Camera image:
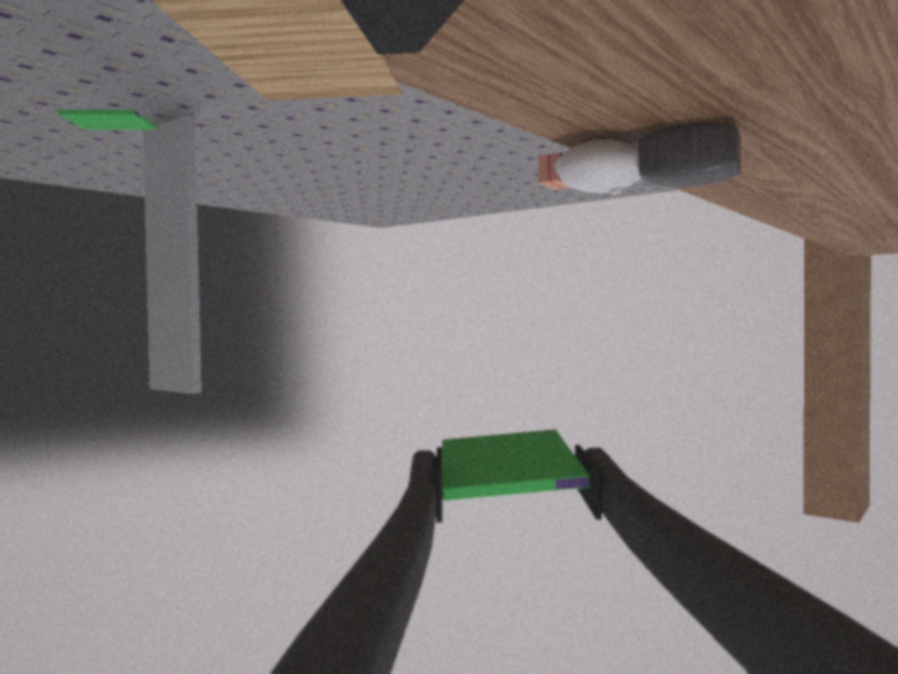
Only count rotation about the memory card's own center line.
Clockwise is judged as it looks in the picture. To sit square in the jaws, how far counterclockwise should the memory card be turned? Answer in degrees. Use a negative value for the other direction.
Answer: -4

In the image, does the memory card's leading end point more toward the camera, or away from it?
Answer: away
